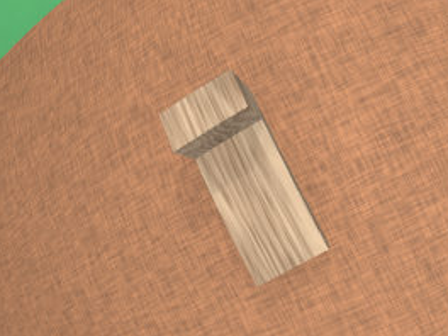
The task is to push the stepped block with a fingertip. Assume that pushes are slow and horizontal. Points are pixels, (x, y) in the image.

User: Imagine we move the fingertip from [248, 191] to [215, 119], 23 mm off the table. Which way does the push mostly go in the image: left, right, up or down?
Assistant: up

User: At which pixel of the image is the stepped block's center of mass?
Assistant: [238, 163]

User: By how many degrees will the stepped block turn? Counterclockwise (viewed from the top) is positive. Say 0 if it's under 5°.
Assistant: 0
